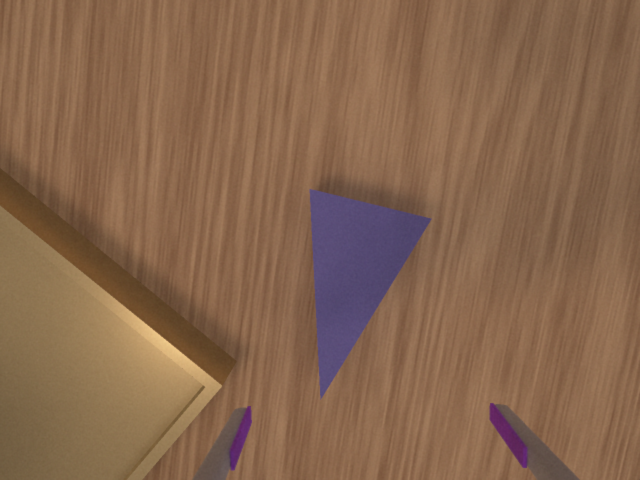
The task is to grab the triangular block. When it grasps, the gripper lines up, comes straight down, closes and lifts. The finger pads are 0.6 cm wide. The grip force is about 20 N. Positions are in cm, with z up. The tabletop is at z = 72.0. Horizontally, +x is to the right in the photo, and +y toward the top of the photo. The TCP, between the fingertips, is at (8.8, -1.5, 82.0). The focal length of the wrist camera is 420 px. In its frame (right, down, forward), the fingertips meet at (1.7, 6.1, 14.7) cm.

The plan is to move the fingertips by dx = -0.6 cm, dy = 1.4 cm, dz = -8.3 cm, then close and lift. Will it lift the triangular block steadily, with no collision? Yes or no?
Yes

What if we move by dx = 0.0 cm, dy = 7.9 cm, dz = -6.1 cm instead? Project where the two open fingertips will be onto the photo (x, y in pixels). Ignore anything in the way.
(273, 192) and (448, 186)

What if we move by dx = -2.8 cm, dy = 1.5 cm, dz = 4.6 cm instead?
(100, 450) and (444, 447)
